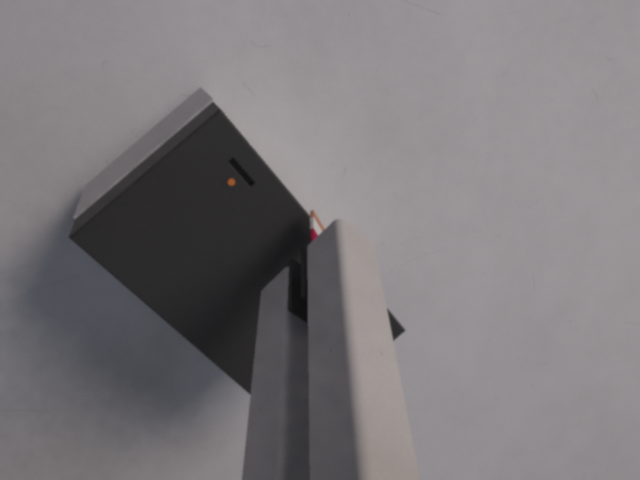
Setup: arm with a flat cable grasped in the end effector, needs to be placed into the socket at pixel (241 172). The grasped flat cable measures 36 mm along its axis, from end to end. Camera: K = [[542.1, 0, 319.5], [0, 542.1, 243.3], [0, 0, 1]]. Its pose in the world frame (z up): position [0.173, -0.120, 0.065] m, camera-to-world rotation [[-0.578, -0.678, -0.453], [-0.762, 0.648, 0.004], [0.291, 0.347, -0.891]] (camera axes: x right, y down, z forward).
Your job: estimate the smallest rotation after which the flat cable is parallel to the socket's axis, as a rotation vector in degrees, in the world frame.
[20, 1, 0]
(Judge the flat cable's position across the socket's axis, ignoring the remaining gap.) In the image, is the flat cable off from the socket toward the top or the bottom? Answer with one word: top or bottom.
bottom
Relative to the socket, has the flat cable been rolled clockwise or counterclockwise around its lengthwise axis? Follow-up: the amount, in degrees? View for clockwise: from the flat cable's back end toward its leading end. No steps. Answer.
8° clockwise
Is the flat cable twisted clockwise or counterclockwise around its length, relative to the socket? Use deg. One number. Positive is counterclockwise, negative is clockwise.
-8
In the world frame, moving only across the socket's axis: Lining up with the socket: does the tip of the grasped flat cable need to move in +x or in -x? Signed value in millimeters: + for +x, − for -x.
25
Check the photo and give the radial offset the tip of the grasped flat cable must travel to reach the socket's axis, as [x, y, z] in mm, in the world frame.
[25.5, 7.7, 0.0]
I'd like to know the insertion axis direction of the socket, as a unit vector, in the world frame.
[0.00, 0.00, -1.00]
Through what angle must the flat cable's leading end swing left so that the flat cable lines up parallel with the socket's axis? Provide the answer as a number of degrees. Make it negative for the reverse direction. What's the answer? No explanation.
15
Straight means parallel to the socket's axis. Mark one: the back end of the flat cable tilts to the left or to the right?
left
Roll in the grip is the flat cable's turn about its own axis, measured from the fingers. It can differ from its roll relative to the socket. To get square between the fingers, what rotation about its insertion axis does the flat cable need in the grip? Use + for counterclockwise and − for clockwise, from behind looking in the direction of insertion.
22°
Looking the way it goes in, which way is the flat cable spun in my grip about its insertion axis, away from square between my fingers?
Clockwise
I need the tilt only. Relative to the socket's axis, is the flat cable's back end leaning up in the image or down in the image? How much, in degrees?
12° down
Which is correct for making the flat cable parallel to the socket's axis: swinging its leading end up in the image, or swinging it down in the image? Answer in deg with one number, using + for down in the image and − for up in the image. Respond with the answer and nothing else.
12
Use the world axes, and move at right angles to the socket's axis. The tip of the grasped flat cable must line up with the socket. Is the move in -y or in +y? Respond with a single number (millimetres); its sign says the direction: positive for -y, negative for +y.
-8
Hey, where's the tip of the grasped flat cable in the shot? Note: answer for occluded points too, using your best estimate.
(318, 221)
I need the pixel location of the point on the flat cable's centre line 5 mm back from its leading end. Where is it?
(319, 230)
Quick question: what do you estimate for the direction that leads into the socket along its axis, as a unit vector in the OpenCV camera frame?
[-0.29, -0.35, 0.89]
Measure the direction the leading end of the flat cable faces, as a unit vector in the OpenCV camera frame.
[-0.03, -0.55, 0.83]
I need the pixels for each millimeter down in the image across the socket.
3.5
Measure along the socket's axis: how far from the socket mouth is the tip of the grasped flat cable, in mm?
4 mm
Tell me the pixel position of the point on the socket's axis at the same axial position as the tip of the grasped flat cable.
(244, 176)
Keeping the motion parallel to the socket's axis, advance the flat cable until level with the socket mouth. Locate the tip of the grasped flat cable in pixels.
(315, 218)
